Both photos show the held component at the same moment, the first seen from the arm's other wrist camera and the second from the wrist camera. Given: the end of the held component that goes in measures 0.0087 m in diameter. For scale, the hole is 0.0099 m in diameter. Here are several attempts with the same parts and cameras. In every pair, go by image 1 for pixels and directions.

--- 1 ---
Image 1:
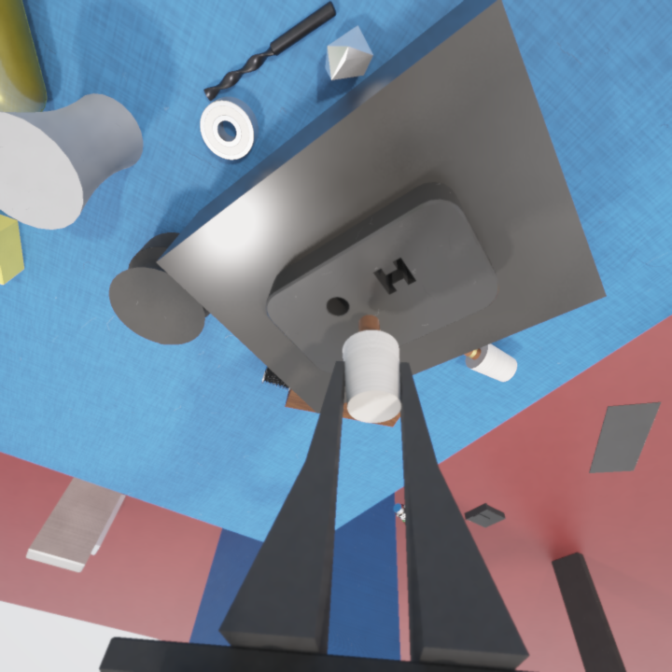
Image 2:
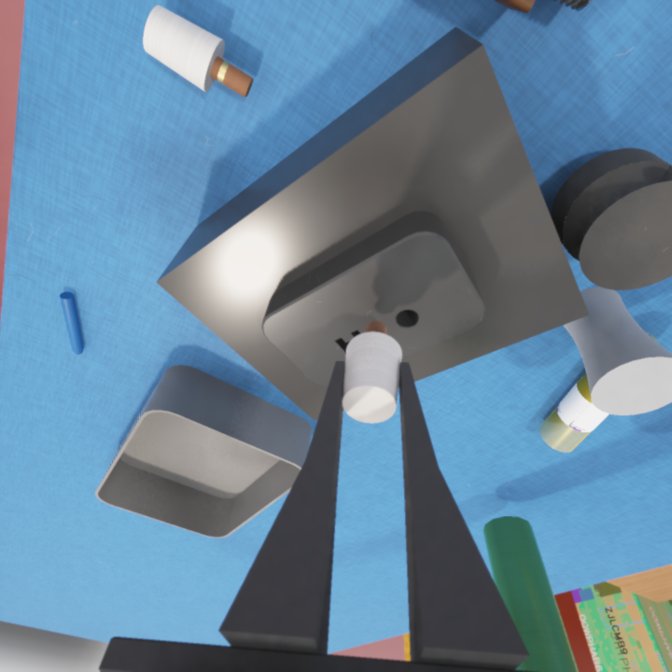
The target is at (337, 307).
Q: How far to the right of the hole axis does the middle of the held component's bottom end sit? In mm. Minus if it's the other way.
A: 13.6
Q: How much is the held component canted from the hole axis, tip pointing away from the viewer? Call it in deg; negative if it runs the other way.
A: -3.8
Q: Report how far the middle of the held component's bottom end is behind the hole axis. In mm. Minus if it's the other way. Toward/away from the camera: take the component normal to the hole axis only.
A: 0.4

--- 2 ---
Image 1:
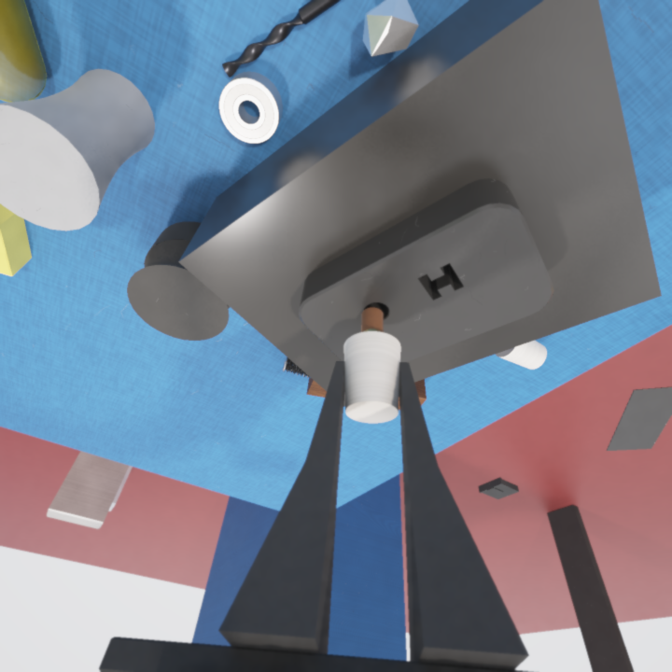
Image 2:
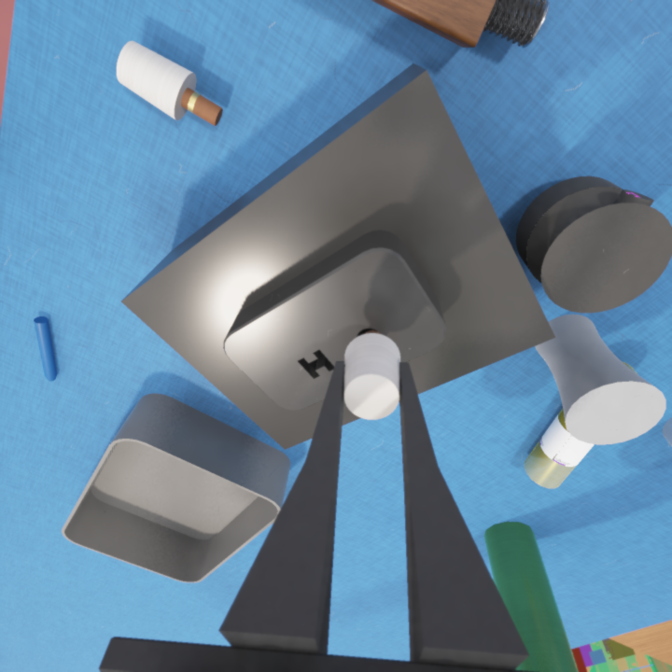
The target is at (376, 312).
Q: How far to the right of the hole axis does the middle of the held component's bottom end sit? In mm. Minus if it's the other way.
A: -1.7
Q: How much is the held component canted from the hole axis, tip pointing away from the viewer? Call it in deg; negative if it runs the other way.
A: -9.4
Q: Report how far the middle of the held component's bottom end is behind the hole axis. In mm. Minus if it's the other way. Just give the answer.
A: 0.2

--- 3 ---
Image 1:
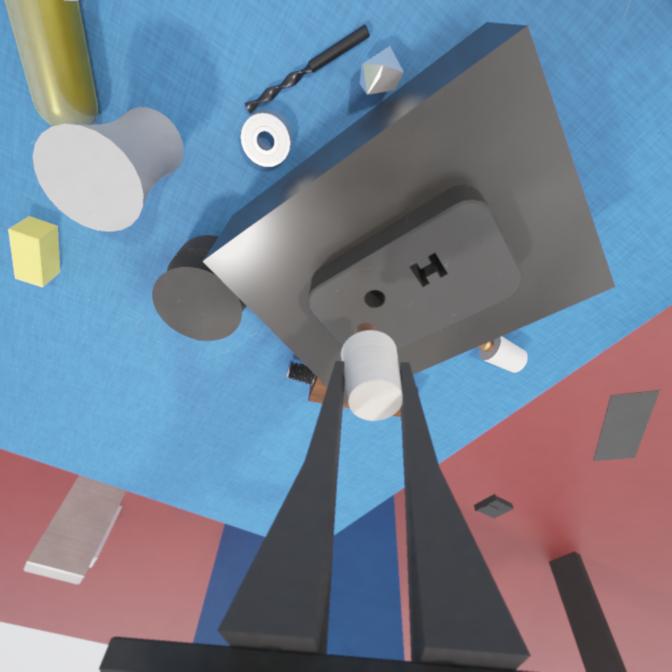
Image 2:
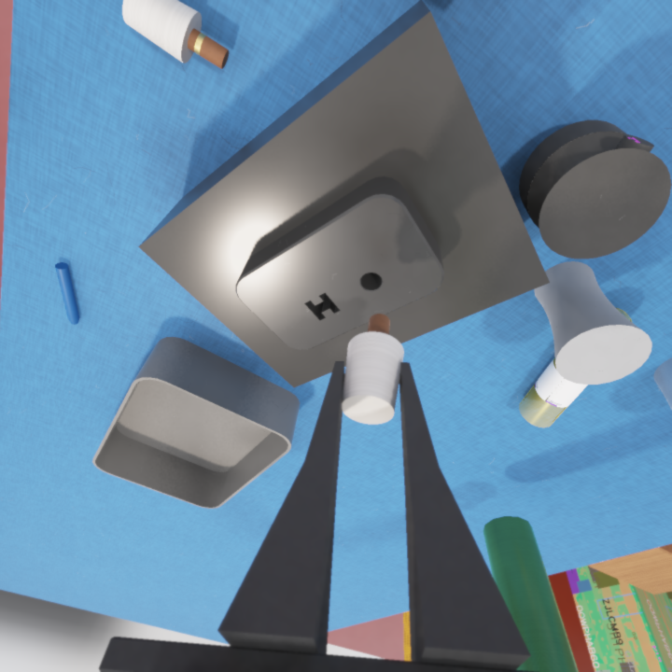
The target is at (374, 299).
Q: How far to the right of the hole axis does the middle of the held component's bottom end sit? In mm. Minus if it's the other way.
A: -4.5
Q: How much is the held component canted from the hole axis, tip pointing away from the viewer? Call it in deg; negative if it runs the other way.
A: 5.0
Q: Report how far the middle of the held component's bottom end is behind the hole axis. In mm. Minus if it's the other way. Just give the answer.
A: -1.3

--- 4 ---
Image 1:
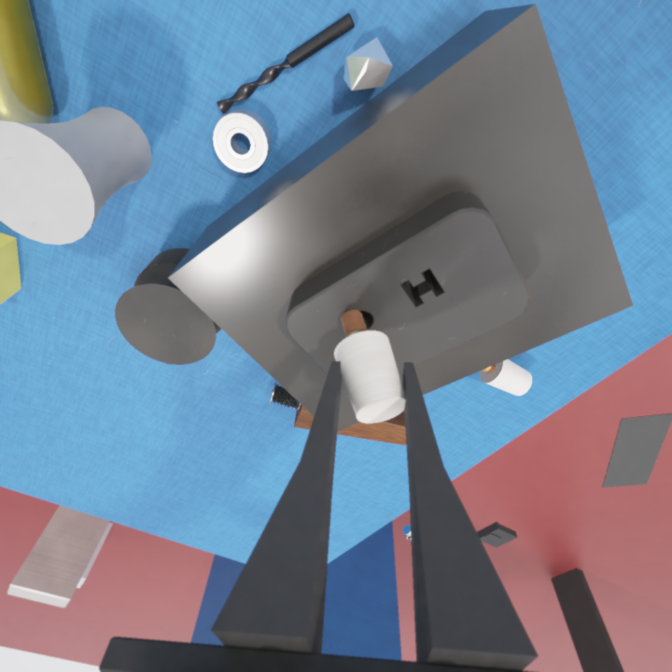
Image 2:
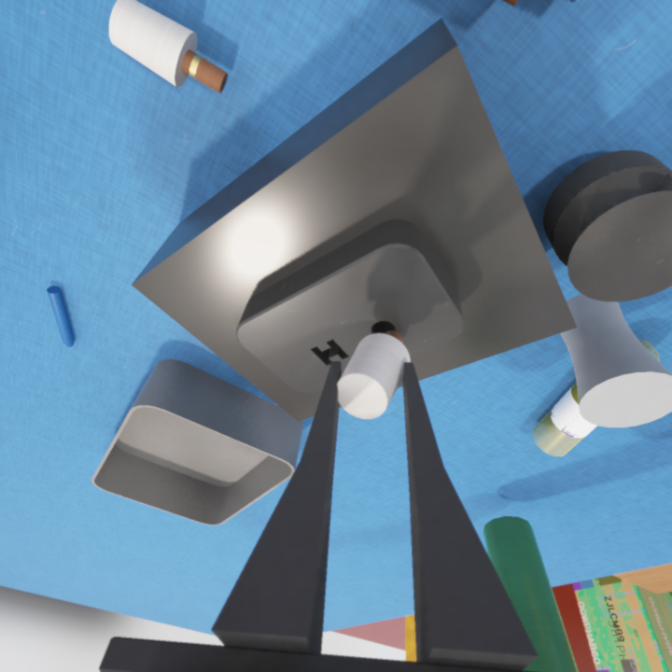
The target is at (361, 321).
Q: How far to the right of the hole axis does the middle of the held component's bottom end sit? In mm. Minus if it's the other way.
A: -4.3
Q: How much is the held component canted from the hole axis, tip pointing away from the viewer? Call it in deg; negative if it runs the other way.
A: -16.2
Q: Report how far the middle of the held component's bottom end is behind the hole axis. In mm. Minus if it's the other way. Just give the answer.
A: -3.5

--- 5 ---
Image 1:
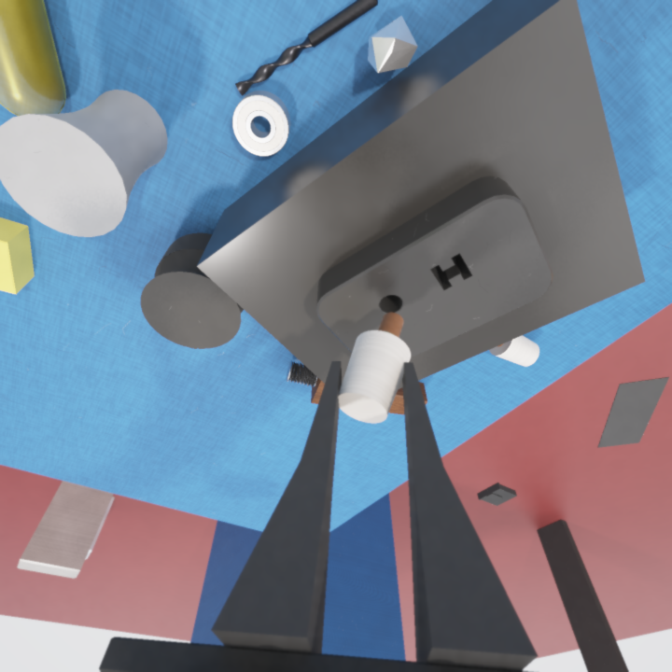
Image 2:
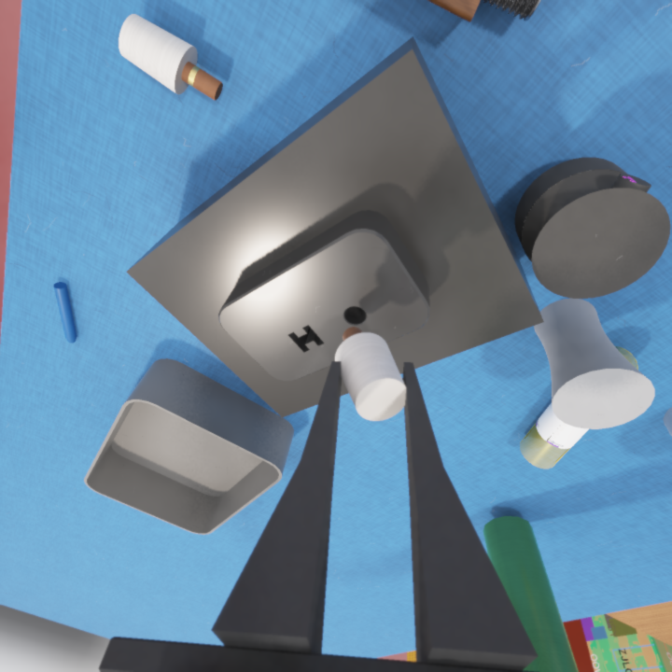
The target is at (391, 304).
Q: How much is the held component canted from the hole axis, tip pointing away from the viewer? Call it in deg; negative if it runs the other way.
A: -4.6
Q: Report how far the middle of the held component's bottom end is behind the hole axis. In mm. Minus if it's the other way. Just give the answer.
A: -1.4

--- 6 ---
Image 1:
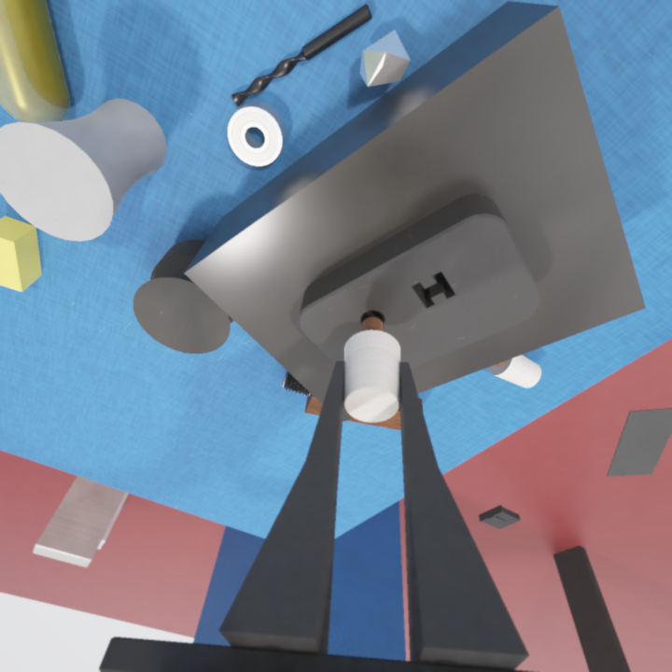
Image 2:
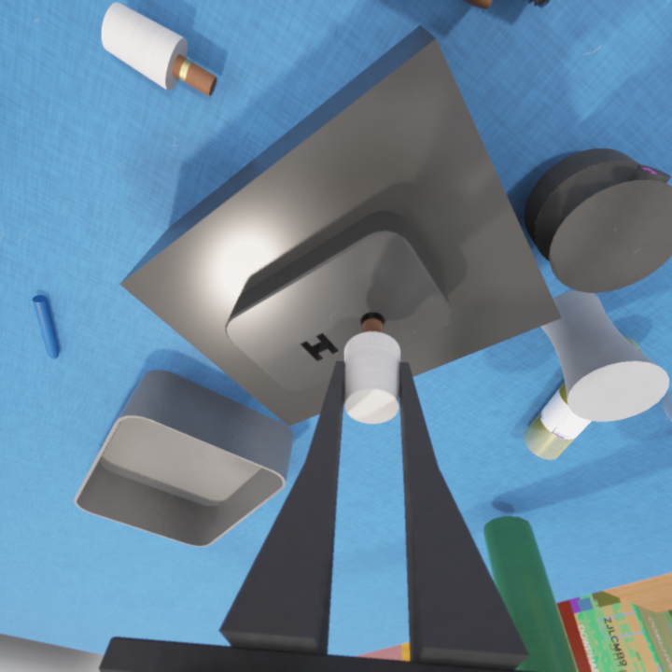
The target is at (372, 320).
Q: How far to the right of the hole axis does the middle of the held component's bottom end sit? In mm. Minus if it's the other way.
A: 0.0
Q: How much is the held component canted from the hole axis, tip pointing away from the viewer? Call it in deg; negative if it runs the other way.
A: 0.0
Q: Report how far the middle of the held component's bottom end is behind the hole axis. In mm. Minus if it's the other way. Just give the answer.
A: 0.0
